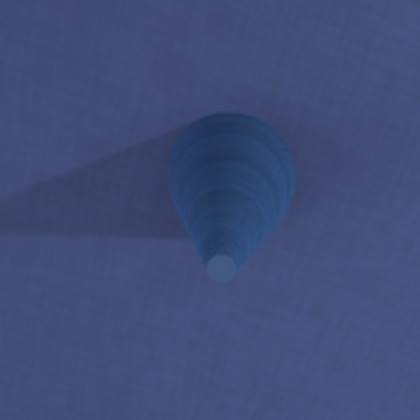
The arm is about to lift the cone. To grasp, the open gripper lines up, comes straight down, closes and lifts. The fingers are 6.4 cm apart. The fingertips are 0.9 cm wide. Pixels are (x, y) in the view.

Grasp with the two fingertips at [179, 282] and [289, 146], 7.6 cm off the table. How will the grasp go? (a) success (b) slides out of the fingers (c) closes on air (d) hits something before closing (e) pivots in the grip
a
